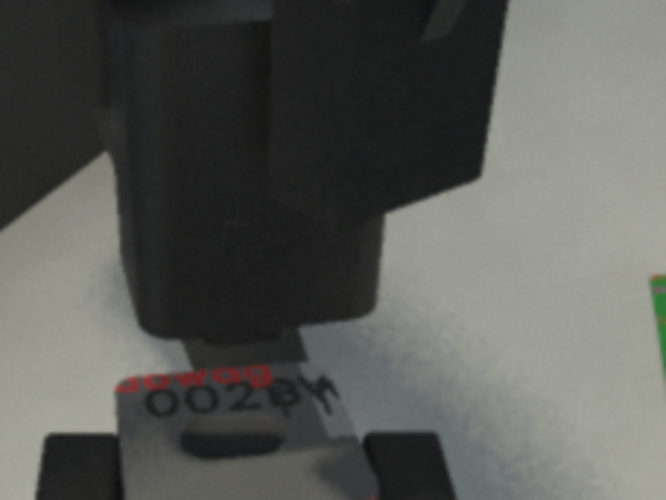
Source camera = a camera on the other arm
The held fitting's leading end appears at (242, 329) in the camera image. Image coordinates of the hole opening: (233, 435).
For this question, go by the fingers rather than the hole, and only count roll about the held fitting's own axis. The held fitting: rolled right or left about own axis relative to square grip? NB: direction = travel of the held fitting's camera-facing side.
Left
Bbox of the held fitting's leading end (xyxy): [197, 313, 288, 346]

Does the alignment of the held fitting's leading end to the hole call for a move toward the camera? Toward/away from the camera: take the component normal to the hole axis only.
Yes

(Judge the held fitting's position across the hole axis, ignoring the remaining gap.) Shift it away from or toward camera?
Toward
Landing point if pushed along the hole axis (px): (241, 411)
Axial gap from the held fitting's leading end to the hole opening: 14 mm

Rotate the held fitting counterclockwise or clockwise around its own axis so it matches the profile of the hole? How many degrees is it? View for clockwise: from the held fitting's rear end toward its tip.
3 degrees clockwise
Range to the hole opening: 13.9 cm

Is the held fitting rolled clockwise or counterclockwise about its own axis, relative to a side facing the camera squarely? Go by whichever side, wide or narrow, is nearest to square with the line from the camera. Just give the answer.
Counterclockwise
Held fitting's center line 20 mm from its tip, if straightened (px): (245, 197)
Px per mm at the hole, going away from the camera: 4.3
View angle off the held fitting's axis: 58 degrees
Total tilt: 1 degree
